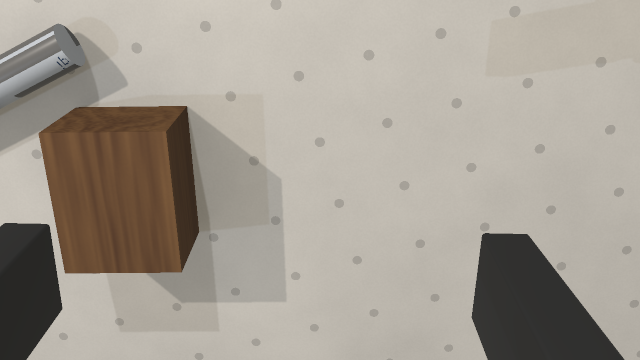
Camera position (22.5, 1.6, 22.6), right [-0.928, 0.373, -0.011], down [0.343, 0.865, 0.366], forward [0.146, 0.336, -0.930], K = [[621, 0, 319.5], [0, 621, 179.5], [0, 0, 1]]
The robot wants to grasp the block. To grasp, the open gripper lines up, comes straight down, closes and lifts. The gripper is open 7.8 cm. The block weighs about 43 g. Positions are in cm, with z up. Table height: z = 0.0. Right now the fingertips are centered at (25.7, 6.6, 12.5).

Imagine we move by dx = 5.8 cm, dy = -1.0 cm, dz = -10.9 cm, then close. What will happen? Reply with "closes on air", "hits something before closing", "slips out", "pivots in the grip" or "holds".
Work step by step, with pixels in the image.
Open fingertips: (23, 145) and (242, 150)
Their height above the table: 1.7 cm
Way in: clear.
The fingers overlap it by 1.6 cm from their tips.
Width at the pads: 4.1 cm
Once gripped, the pads press on it head-on.
Weight: about 43 g
Center of mass: (127, 187), 1.6 cm horizontally from the middle of where it's gripped
The pads can hold that.
Answer: holds

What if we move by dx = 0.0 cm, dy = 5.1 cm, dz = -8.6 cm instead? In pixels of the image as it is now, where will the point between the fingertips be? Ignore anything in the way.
(349, 267)

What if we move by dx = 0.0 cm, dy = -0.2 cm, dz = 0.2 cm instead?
(261, 270)
